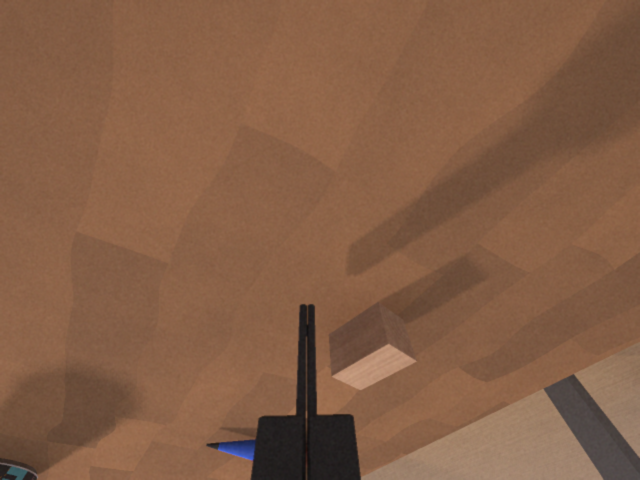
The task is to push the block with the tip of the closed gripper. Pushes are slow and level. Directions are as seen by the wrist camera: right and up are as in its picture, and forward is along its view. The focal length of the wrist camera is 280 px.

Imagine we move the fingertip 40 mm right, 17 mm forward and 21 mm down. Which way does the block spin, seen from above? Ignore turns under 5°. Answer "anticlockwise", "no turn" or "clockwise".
clockwise
